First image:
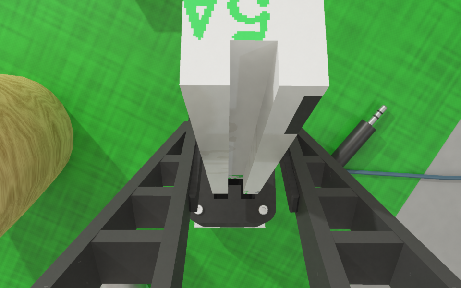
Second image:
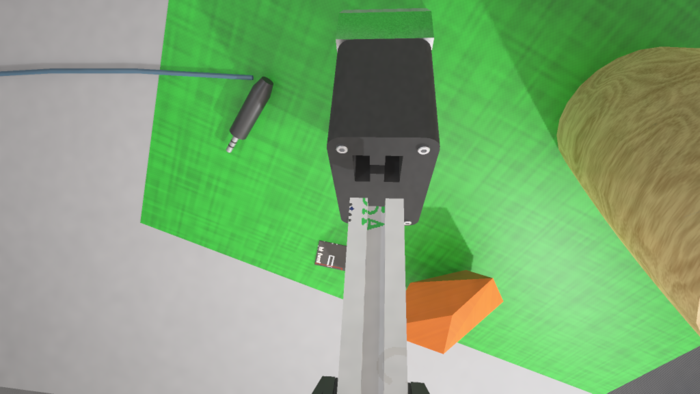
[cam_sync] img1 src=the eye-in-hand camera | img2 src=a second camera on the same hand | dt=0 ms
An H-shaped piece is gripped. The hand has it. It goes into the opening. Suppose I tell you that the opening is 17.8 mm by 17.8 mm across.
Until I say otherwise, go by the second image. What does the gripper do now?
It's lined up and straight, so push it straight in.

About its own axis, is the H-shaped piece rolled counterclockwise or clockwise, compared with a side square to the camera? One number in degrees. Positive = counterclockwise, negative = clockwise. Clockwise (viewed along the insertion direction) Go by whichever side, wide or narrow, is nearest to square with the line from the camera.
0
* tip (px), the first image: (235, 171)
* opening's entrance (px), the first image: (234, 178)
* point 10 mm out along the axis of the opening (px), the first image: (235, 174)
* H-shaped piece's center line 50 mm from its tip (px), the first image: (239, 136)
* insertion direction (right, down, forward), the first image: [-0.01, 0.25, 0.97]
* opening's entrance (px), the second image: (377, 169)
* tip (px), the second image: (376, 210)
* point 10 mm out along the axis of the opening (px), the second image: (376, 192)
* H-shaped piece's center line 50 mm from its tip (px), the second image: (372, 370)
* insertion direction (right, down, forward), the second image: [0.06, -0.88, 0.47]
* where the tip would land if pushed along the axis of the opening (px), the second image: (377, 169)
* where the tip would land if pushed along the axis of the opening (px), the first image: (234, 178)

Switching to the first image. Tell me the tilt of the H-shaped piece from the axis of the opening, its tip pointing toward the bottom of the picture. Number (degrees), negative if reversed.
0

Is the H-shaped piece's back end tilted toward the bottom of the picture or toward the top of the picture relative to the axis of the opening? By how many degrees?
0°
